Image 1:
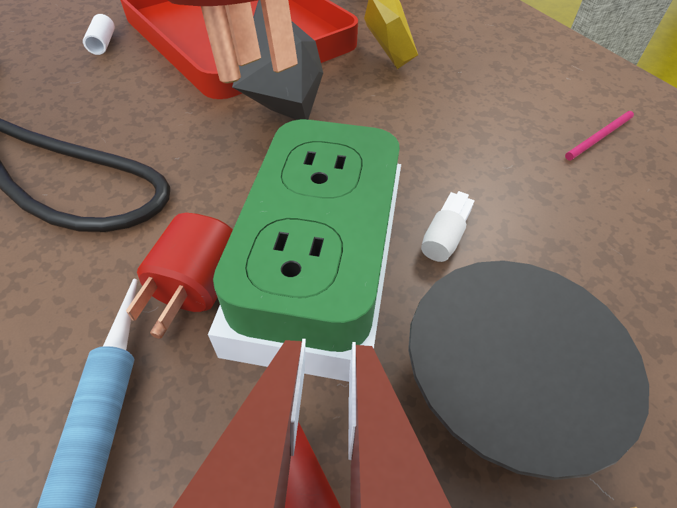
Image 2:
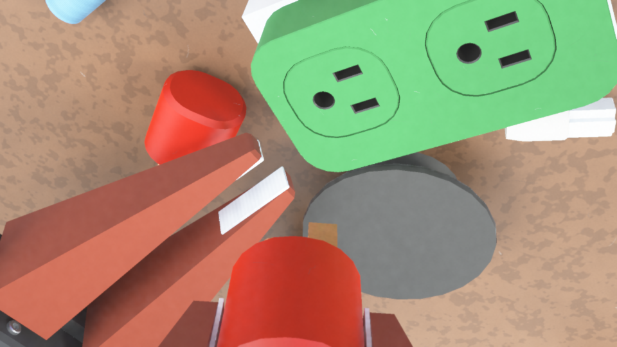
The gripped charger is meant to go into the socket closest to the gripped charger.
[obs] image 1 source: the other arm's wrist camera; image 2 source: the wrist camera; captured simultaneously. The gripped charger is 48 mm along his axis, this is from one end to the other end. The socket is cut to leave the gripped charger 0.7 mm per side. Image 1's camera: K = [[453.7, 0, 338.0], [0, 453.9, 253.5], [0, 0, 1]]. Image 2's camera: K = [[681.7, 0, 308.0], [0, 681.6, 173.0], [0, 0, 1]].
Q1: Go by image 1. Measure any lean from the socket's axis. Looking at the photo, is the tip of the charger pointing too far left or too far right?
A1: It's pointing too far right.

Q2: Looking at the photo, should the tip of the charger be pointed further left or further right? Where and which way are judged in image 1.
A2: It should be pointed further left.

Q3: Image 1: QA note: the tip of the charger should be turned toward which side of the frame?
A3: Left

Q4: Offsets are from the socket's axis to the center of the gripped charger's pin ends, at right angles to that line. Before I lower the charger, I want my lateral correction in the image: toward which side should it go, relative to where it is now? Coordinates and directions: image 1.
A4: The right.

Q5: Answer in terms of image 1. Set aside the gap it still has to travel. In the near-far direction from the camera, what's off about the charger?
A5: It's too far from the camera.

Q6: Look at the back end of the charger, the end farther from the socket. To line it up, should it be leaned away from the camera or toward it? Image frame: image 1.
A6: Toward it

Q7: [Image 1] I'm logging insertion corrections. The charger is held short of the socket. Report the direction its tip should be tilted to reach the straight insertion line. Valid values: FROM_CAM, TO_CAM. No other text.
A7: FROM_CAM
